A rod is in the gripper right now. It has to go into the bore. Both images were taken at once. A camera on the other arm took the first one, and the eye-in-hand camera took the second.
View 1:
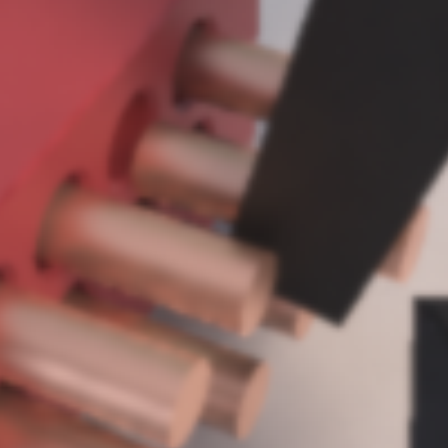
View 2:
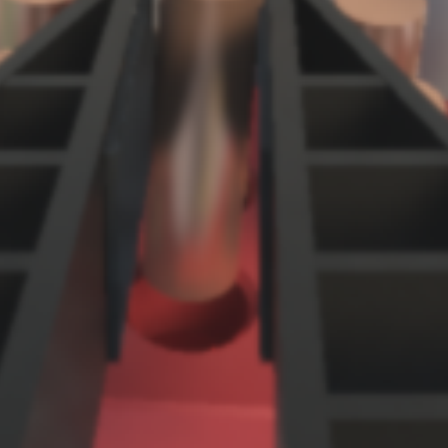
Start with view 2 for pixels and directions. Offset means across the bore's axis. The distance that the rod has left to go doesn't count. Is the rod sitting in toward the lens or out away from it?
out
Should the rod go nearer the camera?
Yes
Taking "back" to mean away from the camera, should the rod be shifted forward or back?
forward
